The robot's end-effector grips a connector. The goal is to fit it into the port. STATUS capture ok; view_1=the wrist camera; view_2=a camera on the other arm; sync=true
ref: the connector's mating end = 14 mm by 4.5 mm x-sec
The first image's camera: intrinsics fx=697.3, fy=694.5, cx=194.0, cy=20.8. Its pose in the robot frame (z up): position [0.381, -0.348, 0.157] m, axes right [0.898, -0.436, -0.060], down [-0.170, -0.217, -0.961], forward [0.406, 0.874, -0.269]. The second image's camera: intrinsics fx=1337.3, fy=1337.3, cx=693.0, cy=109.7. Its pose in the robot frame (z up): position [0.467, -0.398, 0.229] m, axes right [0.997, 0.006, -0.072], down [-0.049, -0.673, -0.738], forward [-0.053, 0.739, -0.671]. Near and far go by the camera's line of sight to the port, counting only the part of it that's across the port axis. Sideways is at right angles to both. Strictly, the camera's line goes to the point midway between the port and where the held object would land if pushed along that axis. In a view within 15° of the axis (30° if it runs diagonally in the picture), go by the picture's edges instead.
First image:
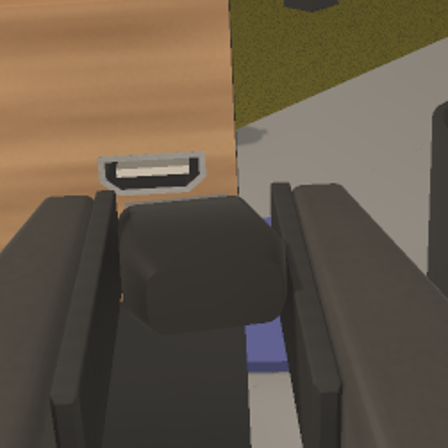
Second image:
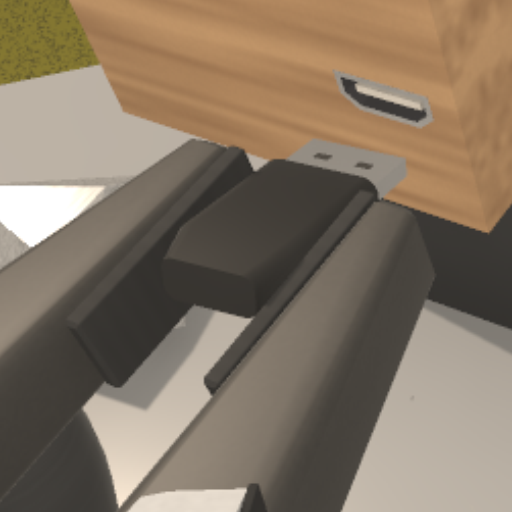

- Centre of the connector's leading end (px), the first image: (177, 214)
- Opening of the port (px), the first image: (152, 174)
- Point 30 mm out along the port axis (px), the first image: (138, 303)
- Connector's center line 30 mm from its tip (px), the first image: (210, 284)
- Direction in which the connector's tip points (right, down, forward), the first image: [-0.13, 0.05, 0.99]
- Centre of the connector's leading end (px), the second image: (361, 162)
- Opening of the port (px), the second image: (384, 101)
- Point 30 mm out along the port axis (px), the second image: (246, 248)
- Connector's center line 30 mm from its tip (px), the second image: (225, 274)
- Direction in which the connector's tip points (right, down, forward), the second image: [0.31, -0.40, 0.86]
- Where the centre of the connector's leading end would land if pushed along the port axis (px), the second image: (408, 110)
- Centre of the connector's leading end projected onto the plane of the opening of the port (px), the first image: (178, 174)
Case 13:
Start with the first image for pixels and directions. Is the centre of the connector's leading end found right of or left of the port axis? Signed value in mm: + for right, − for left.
4.0
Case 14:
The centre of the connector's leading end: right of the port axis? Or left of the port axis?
Right
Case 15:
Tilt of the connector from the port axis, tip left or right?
Left
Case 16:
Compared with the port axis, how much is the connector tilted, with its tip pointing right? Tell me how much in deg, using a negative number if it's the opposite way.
-6
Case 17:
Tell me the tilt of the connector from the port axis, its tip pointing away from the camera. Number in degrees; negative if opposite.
19
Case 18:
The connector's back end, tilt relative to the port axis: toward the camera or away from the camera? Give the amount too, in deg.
Toward, 19°
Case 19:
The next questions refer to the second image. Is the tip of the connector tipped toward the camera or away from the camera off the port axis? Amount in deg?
Away, 19°
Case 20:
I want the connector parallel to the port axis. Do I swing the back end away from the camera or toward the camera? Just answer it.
Away
